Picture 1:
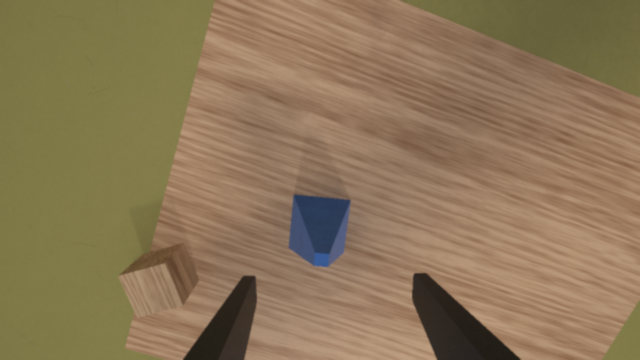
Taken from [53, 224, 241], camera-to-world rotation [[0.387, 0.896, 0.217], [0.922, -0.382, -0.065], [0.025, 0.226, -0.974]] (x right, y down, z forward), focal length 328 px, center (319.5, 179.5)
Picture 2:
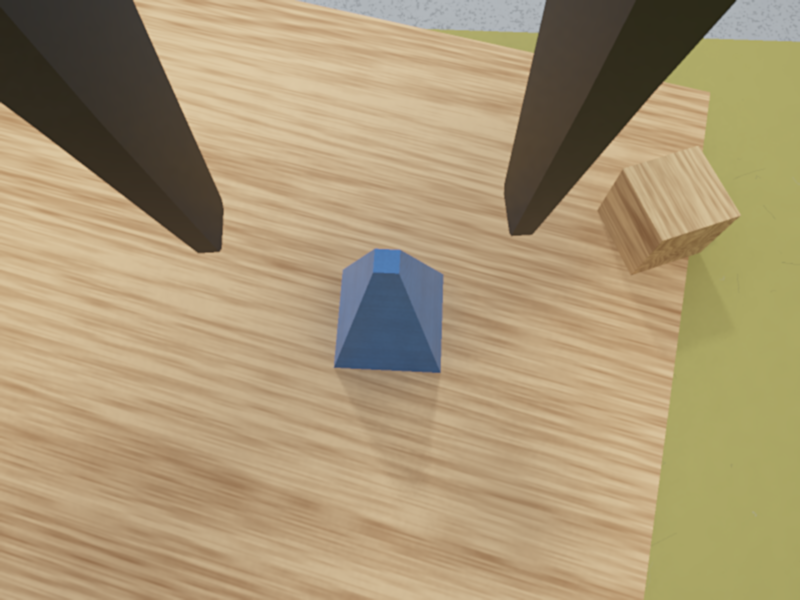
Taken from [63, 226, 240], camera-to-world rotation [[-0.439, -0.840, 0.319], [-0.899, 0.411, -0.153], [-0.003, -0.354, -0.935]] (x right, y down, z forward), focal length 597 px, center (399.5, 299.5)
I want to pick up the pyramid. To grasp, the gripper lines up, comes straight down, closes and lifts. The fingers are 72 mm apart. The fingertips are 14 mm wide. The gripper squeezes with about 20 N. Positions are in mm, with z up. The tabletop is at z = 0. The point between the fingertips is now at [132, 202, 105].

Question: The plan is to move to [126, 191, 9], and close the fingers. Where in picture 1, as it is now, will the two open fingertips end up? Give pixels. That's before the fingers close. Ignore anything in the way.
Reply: [260, 216] and [356, 215]

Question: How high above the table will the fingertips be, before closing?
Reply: 9 mm

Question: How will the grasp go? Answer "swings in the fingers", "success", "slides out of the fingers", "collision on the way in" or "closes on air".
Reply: success

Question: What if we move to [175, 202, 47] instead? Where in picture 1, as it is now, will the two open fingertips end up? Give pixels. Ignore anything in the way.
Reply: [298, 292] and [406, 290]

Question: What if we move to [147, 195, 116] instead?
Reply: [252, 335] and [416, 332]

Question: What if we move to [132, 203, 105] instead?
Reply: [257, 287] and [413, 285]

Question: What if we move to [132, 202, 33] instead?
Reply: [274, 229] and [380, 228]
